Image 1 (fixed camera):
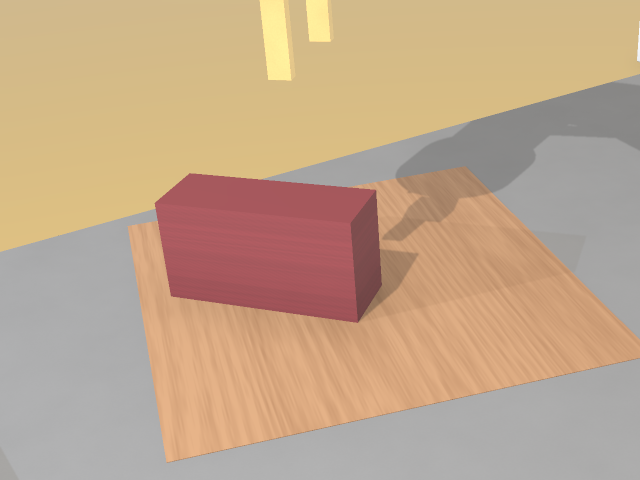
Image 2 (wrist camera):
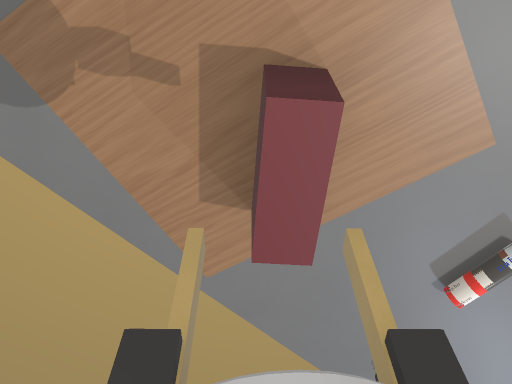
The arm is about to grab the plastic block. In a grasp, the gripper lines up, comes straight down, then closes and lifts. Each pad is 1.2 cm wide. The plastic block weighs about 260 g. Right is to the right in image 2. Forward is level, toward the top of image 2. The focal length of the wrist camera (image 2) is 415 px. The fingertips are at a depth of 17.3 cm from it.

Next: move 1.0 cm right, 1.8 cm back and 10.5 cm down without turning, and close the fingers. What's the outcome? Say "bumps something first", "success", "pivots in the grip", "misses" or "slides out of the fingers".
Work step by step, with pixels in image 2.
Open fingertips: (238, 157) and (326, 157)
Their height above the table: 2.9 cm
Way in: clear.
The fingers overlap it by 3.1 cm from their tips.
Width at the pads: 4.1 cm
Once gripped, the pads press on it head-on.
Weight: about 260 g
Center of mass: (288, 167), 0.7 cm horizontally from the middle of where it's gripped
The pads can hold that.
Answer: success

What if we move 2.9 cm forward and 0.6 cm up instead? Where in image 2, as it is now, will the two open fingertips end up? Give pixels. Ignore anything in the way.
(197, 186) and (356, 187)

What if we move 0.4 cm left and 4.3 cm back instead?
(202, 310) and (325, 311)

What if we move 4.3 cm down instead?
(212, 185) and (328, 185)

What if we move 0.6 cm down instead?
(206, 230) and (341, 230)

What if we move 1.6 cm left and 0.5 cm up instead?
(164, 246) and (307, 247)

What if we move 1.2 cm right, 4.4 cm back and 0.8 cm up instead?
(235, 325) and (362, 325)

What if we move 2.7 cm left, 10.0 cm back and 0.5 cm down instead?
(169, 374) and (273, 374)
